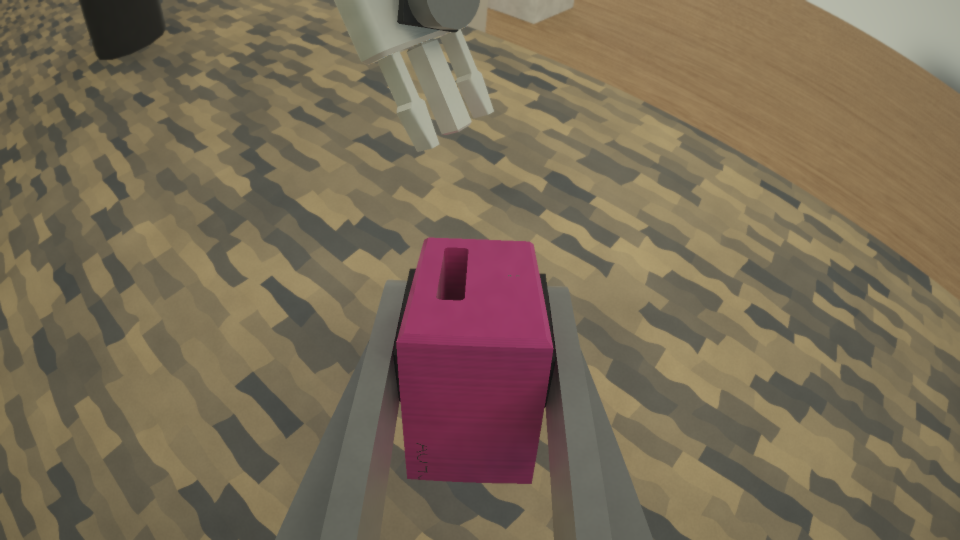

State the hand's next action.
Tilt the held buckle's tail end 23 degrees right and 3 degrees towards the camera, pivoting on its tip. Turn it 37 degrees counterclockwise, as seen from its tail end. Move the held buckle 5.4 mm towards the camera. Then slide it straight in.

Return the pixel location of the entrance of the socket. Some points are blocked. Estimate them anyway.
[453, 271]

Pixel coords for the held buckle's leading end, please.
[457, 130]

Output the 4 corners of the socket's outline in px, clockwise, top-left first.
[444, 247], [468, 248], [464, 300], [435, 299]

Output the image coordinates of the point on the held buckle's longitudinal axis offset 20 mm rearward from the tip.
[419, 40]

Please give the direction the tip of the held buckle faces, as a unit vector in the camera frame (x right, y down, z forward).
[0.37, 0.84, 0.39]

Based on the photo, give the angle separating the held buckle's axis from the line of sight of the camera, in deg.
81 degrees

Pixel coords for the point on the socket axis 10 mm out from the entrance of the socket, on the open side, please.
[454, 228]

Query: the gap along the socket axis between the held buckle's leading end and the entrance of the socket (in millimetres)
29.6 mm

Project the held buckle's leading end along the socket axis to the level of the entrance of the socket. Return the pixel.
[455, 260]
